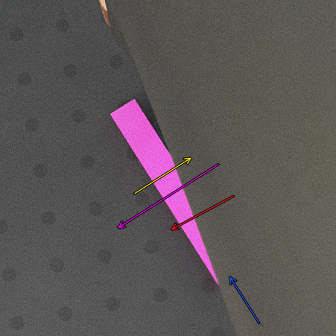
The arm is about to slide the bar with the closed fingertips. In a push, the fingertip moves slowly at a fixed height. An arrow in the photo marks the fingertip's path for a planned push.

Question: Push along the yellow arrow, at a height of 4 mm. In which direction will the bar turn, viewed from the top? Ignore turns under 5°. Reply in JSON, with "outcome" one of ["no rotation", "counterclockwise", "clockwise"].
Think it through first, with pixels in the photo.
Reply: The push goes from [134, 193] to [190, 158].
In the photo, it goes mostly right.
The center of mass is at [178, 195].
The push's line passes above the center of mass.
Pushing right, above the center of mass, turns it clockwise.
Answer: {"outcome": "clockwise"}
